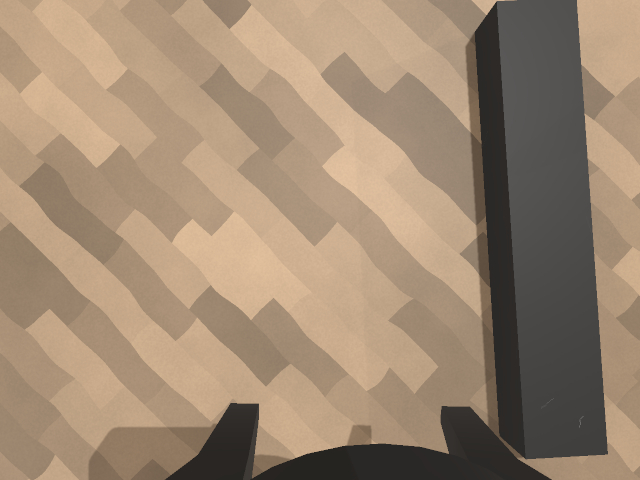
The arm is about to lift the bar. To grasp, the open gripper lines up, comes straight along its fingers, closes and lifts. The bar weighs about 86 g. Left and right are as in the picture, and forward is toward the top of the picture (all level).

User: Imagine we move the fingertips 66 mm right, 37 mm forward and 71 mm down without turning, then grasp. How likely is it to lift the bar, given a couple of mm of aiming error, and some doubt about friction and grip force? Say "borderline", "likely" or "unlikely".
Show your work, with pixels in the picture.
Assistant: Open fingertips: (469, 248) and (585, 250)
Their height above the table: 10 mm
Way in: clear.
The fingers overlap it by 18 mm from their tips.
Width at the pads: 26 mm
Once gripped, the pads press on it head-on.
Weight: about 86 g
Center of mass: (536, 227)
The pads can hold that.
Answer: likely

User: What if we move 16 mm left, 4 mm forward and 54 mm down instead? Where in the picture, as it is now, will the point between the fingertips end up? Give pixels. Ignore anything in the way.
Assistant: (285, 354)

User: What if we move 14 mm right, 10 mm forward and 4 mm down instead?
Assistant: (409, 361)

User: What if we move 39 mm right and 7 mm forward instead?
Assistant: (528, 379)

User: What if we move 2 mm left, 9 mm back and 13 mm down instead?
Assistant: (339, 437)

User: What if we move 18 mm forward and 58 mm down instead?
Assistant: (337, 308)

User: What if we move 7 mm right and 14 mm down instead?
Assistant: (373, 397)

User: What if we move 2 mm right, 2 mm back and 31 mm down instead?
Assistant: (349, 390)

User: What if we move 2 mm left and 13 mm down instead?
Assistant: (338, 399)
